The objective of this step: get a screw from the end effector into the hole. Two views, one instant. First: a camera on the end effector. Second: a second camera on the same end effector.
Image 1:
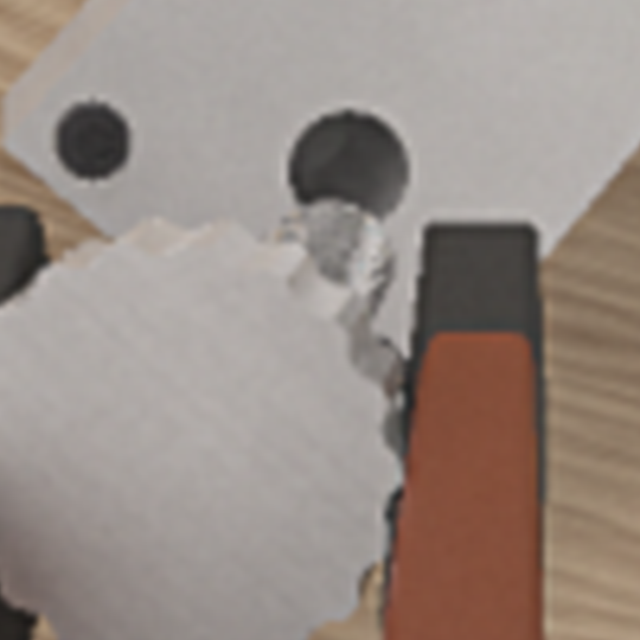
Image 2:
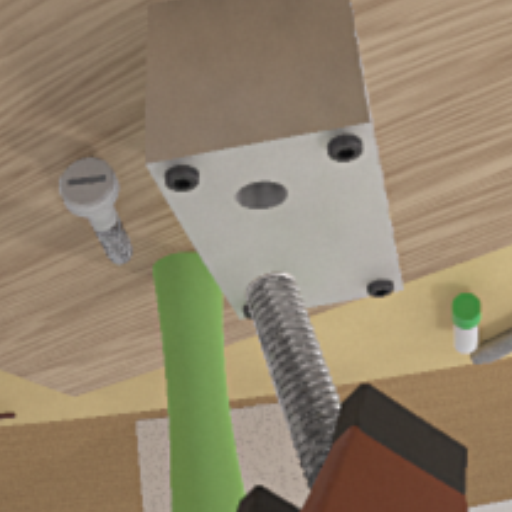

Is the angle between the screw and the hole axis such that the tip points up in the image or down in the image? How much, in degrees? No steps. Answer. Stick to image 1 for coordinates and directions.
0°
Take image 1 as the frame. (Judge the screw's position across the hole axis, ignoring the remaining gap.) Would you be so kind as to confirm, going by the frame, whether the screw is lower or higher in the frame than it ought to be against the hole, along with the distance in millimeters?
Lower, 4.0 mm
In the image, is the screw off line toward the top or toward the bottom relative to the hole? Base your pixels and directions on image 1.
Toward the bottom
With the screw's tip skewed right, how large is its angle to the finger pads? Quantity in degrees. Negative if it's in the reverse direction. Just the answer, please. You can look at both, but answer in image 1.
0
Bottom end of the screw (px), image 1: [331, 261]
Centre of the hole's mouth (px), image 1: [349, 170]
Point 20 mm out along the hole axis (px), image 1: [384, 203]
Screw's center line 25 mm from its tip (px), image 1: [281, 325]
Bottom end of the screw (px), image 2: [270, 288]
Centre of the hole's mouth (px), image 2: [261, 195]
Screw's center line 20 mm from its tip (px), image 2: [301, 378]
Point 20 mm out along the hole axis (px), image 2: [271, 286]
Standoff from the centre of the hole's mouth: 23.3 mm
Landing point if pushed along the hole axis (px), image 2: [259, 179]
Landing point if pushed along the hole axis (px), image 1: [295, 216]
